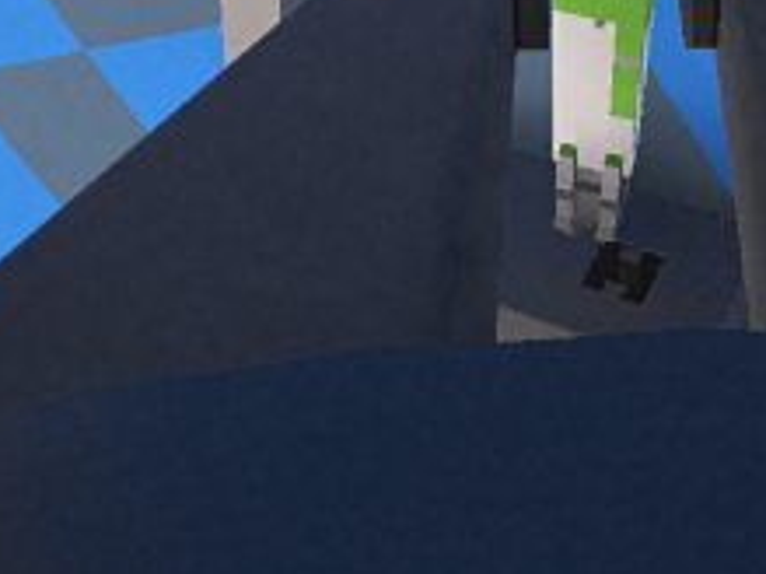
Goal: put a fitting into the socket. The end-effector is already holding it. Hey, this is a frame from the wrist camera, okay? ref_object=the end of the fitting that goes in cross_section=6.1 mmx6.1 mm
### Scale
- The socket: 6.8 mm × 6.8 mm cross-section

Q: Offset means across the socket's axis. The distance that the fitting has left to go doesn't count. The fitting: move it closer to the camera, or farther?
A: Closer

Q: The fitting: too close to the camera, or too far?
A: Too far

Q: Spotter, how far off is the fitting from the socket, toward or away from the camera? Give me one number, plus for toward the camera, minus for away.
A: -2.9 mm

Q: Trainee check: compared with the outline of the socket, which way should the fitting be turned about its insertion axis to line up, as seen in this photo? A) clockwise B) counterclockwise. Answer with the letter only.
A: A

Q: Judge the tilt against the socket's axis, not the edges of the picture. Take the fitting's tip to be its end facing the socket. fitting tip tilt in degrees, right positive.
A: -3

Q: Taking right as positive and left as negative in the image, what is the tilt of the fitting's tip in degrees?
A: -3°

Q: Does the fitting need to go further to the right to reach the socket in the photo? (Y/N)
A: Y
